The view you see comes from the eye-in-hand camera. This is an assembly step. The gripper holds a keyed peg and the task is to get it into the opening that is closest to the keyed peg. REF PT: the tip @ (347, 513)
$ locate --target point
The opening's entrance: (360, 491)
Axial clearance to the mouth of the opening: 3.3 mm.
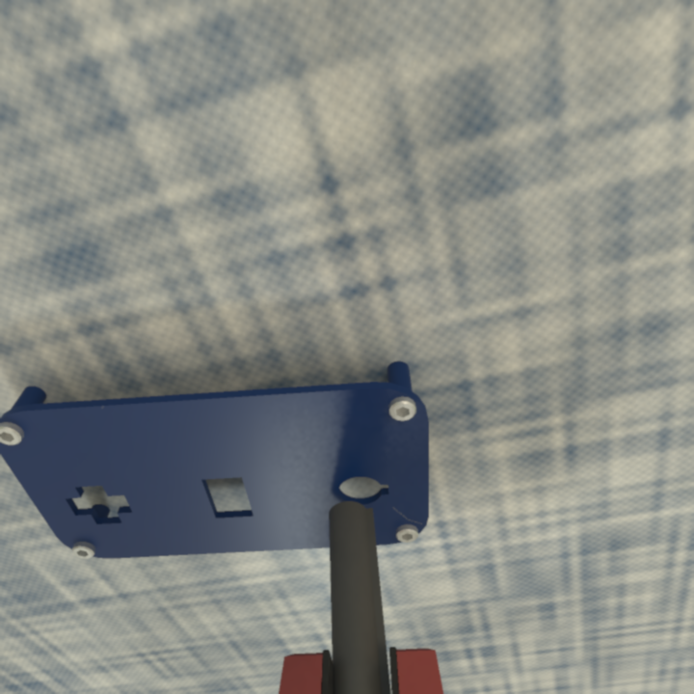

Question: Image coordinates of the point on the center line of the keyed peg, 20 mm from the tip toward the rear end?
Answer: (352, 594)

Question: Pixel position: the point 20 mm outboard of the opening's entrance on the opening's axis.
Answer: (362, 569)

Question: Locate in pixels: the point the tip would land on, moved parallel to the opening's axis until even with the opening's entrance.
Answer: (347, 501)

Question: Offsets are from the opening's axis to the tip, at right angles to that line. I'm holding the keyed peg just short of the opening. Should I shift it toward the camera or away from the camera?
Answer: I should shift it toward the camera.

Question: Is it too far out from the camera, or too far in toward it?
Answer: Too far out from the camera, 3.9 mm.

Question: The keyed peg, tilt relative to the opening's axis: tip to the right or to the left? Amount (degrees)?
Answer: 2.6° left

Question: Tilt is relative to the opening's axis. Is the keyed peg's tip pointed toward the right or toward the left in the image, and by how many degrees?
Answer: Toward the left, 2.6°
